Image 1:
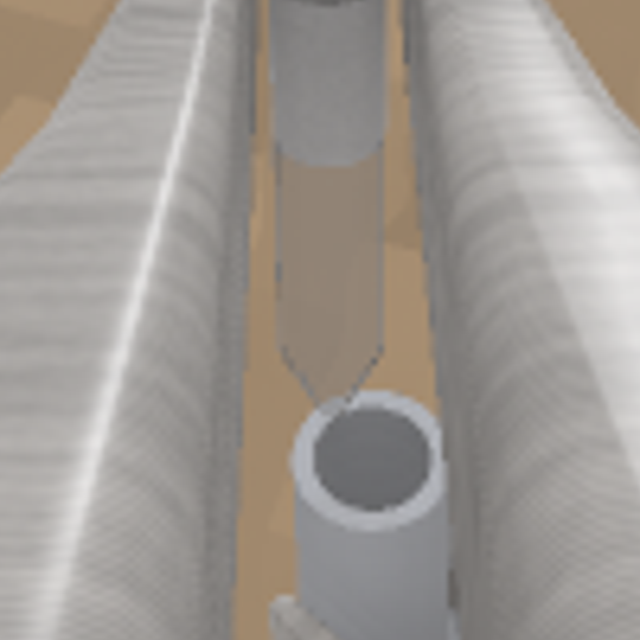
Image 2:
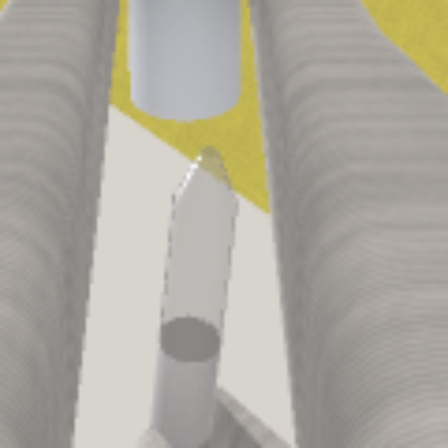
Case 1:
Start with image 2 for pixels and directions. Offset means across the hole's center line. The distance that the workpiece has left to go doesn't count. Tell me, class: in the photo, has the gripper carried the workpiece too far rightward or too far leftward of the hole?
It has carried it too far rightward.
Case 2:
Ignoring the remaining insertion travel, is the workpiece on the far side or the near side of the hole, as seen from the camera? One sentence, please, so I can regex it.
It is on the far side.
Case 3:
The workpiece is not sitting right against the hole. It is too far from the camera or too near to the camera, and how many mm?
Too far from the camera, by 1.4 mm.
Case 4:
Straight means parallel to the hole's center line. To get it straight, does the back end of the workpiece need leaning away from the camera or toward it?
Toward the camera
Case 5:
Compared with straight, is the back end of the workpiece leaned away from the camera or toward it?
Away from the camera
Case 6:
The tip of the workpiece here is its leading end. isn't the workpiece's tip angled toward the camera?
yes
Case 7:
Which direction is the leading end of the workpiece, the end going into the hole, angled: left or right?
right
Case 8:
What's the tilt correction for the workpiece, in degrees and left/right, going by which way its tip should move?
5° left
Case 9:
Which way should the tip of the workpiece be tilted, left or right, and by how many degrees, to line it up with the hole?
Left, 5 degrees
